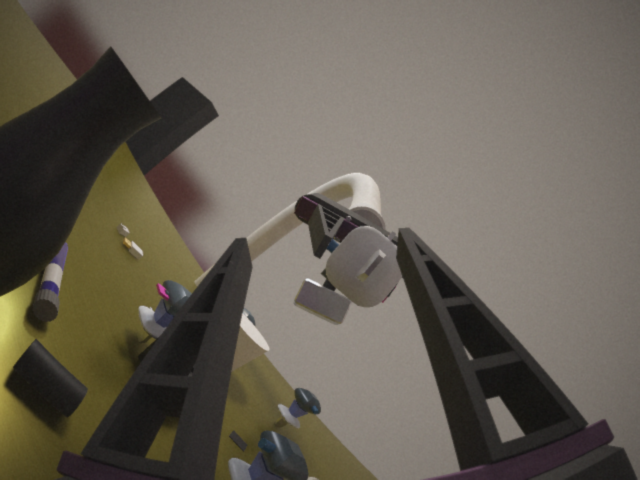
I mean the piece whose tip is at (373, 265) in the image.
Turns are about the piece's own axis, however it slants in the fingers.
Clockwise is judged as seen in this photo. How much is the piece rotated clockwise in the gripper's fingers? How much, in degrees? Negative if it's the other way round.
11
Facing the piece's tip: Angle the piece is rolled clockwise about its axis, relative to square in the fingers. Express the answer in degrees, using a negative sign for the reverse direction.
11
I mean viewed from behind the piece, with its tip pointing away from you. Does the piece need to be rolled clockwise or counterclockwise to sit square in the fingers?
Clockwise
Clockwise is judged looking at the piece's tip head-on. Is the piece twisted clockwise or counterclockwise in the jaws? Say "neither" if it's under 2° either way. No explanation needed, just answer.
Clockwise
